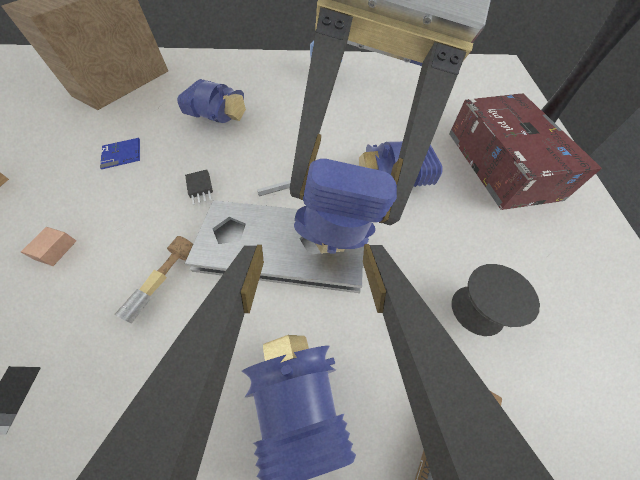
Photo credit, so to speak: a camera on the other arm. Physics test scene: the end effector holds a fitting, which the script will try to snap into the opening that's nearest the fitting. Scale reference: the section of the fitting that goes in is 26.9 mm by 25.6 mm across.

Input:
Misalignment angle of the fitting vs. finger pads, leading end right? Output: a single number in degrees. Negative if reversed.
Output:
0

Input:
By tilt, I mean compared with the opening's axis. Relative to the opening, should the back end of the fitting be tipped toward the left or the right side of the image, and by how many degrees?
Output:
Toward the left side, 10 degrees

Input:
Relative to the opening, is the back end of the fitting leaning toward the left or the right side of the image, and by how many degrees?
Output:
Toward the right side, 10 degrees

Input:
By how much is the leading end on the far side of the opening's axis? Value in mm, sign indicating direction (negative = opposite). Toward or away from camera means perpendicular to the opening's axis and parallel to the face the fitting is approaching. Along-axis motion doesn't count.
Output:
-6.4

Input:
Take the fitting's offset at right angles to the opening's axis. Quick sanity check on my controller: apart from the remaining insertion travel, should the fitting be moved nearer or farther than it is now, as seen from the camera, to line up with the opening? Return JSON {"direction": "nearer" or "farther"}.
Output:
{"direction": "farther"}
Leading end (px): (328, 239)

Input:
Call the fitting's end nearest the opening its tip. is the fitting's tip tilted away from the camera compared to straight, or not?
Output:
yes

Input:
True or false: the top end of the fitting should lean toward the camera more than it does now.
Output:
False
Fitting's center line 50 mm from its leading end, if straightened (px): (331, 192)
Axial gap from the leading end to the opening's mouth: 12.5 mm
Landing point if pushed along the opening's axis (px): (328, 247)
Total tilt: 10 deg
